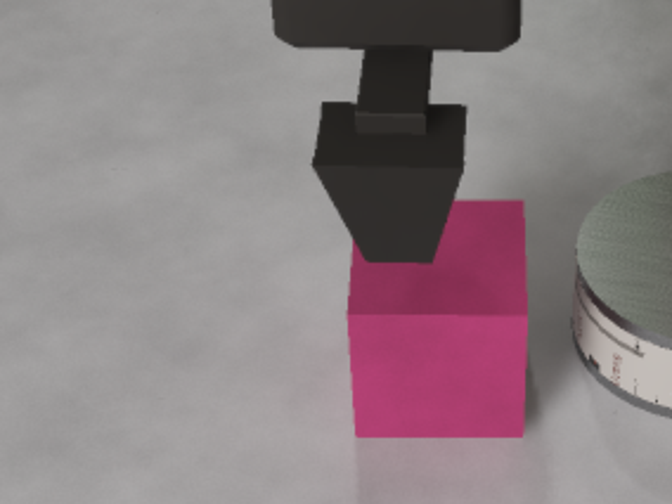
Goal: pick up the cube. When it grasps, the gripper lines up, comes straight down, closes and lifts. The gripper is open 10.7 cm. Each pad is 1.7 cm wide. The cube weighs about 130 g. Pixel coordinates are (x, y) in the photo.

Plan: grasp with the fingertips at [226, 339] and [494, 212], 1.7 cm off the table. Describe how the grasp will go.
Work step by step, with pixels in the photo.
Way in: clear.
The fingers overlap it by 3.6 cm from their tips.
They meet a corner or a slope.
That's too steep for friction to hold.
Answer: It slips out as the fingers close.
